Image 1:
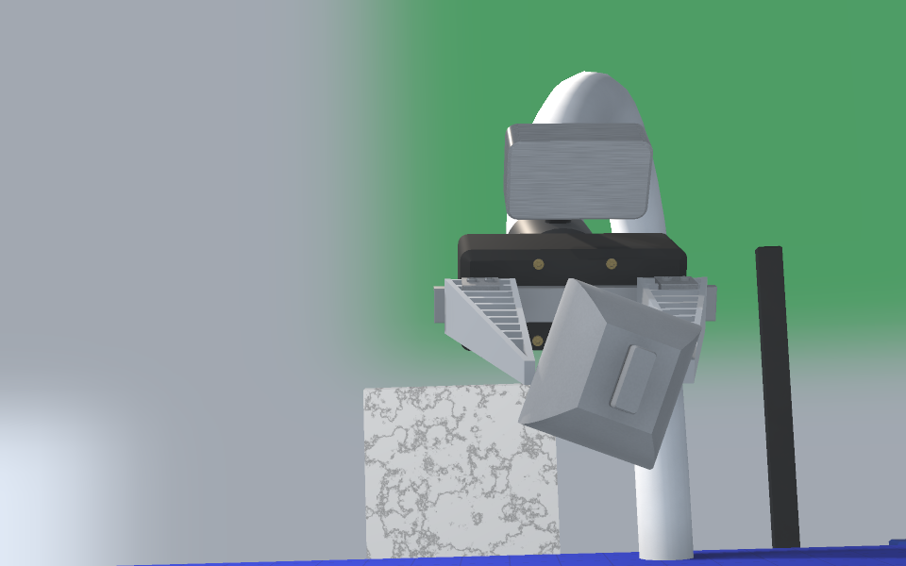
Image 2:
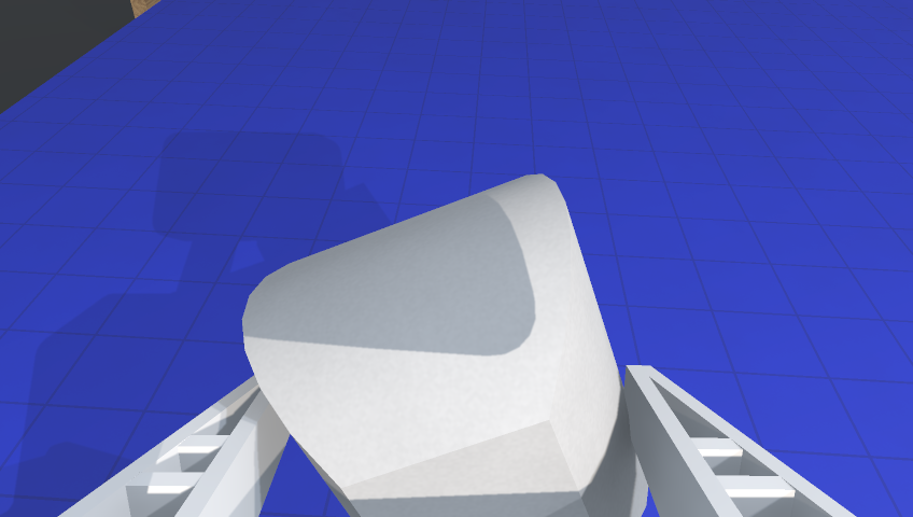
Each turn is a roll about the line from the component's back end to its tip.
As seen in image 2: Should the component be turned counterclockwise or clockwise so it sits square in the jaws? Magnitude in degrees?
clockwise, 20°
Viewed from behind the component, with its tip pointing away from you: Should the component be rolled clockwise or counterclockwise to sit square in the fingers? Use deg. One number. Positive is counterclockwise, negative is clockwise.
-20
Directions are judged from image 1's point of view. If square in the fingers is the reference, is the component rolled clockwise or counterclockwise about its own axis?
clockwise
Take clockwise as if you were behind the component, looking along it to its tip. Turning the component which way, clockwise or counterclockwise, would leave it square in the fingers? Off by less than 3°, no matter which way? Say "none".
clockwise
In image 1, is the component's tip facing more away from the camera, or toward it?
toward
